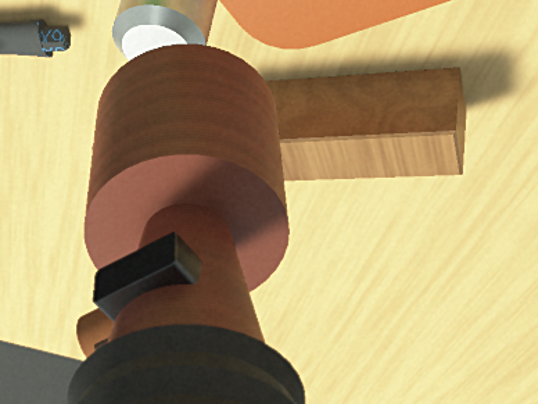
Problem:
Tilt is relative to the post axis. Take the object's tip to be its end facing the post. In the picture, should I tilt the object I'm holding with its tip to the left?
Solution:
No
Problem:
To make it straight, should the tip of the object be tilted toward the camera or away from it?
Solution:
The tip should be tilted 18° toward the camera.
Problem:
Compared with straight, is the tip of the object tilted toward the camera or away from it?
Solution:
The tip is tilted 18° away from the camera.
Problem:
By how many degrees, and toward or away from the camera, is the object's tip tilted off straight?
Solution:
18 degrees, away from the camera.
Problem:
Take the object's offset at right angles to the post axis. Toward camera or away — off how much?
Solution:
2.9 mm toward the camera.
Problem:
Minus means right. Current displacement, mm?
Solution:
-7.0 mm
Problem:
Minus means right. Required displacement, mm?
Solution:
7.0 mm
